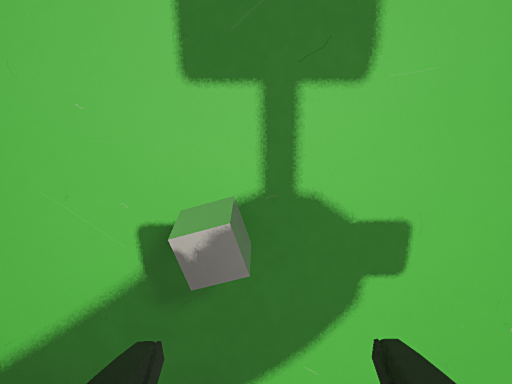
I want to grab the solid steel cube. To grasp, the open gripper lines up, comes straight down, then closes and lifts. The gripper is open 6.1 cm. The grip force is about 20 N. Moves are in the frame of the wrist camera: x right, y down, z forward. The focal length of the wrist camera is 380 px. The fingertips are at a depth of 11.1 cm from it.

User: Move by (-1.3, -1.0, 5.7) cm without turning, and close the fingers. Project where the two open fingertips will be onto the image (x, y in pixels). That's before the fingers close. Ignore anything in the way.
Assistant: (164, 274) and (302, 272)

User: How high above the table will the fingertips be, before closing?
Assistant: 1.5 cm

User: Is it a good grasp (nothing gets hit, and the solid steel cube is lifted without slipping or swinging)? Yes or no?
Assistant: No

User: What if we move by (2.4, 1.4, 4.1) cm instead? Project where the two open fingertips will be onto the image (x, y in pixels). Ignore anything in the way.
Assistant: (247, 341) and (400, 340)

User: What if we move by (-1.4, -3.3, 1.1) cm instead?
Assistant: (126, 233) and (316, 230)
